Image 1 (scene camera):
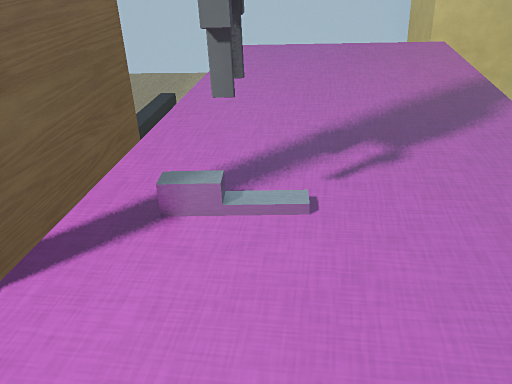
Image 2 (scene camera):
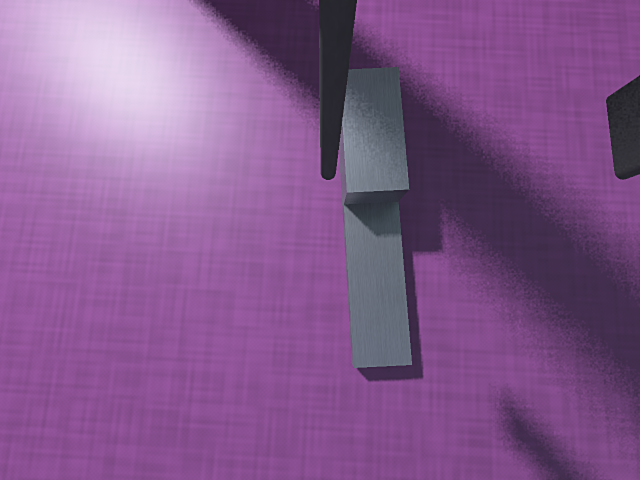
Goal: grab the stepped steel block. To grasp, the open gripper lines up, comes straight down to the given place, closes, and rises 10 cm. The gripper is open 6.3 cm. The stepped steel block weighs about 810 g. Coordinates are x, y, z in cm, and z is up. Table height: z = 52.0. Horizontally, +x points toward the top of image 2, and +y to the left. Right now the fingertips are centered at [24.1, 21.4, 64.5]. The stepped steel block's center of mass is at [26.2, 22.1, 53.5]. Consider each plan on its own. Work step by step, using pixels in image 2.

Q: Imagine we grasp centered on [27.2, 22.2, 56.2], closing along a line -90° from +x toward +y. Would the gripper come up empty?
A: Open fingertips: [310, 150] and [443, 150]
Their height above the table: 4.2 cm
Way in: clear.
Between the pads: nothing. They close 0.5 cm short of it.
Answer: Yes.

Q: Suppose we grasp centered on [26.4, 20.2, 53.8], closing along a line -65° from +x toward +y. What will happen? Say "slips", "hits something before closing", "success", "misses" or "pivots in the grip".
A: Open fingertips: [354, 206] and [458, 157]
Their height above the table: 1.8 cm
Way in: a finger hits the stepped steel block at [349, 182].
Answer: hits something before closing

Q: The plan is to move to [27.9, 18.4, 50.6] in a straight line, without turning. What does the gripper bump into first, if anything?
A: Path of the gripper's tip: [471, 137] to [423, 173]
Height above the table: 12.5 cm to -1.4 cm
After 9.5 cm, a finger hits the stepped steel block at [363, 186].
Answer: The stepped steel block

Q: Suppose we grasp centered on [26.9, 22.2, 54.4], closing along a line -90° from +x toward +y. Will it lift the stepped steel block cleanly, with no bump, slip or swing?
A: Open fingertips: [312, 168] and [432, 168]
Their height above the table: 2.4 cm
Way in: clear.
The fingers overlap it by 1.3 cm from their tips.
Width at the pads: 3.0 cm
Once gripped, the pads press on it head-on.
Weight: about 810 g
Center of mass: [370, 187], 0.7 cm horizontally from the middle of where it's gripped
The pads can hold that.
Answer: Yes

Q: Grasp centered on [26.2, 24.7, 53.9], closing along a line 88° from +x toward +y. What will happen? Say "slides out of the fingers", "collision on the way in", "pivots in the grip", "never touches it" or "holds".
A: Open fingertips: [265, 182] and [383, 185]
Their height above the table: 1.9 cm
Way in: a finger hits the stepped steel block at [392, 156].
Answer: collision on the way in

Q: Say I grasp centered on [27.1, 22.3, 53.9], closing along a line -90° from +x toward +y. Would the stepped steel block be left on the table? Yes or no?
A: Open fingertips: [311, 167] and [427, 167]
Their height above the table: 1.9 cm
Way in: clear.
The fingers overlap it by 1.8 cm from their tips.
Width at the pads: 3.0 cm
Once gripped, the pads press on it head-on.
Weight: about 810 g
Center of mass: [370, 187], 0.9 cm horizontally from the middle of where it's gripped
The pads can hold that.
Answer: No
